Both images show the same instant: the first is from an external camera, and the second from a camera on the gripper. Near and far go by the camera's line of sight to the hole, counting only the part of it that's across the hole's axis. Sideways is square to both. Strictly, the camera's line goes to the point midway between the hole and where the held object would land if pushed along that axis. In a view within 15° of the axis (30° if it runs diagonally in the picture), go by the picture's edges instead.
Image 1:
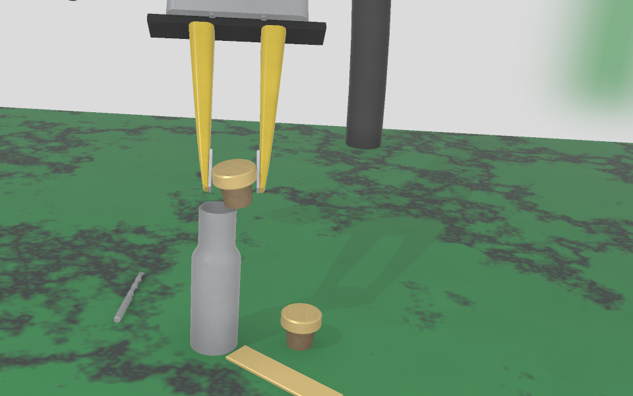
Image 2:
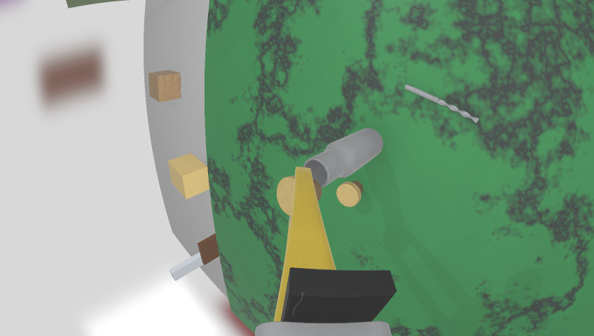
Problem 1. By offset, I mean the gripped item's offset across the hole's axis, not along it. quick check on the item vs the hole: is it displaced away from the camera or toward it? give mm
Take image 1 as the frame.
away from the camera, 2 mm
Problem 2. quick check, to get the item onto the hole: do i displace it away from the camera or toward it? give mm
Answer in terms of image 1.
toward the camera, 2 mm
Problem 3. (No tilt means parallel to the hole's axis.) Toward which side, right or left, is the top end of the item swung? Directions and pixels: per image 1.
left
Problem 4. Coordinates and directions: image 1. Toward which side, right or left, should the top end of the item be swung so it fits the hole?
right
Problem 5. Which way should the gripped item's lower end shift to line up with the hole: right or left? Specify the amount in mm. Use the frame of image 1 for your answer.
13 mm left
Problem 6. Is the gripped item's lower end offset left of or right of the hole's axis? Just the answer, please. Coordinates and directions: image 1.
right
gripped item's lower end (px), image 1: [238, 202]
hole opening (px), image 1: [217, 207]
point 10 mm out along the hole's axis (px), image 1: [218, 192]
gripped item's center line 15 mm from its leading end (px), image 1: [235, 181]
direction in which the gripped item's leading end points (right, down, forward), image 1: [0.07, 0.89, 0.45]
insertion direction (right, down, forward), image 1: [-0.08, 0.94, 0.33]
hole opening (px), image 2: [315, 173]
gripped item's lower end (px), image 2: [312, 190]
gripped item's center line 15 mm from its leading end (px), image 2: [298, 194]
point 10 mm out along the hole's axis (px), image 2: [307, 178]
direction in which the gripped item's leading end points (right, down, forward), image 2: [0.68, -0.14, 0.72]
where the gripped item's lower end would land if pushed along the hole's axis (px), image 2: [315, 188]
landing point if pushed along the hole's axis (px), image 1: [238, 207]
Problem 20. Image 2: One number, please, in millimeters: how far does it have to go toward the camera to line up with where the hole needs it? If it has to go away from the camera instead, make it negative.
+8 mm
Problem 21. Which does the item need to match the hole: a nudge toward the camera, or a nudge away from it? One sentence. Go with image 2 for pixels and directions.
It needs a nudge toward the camera.
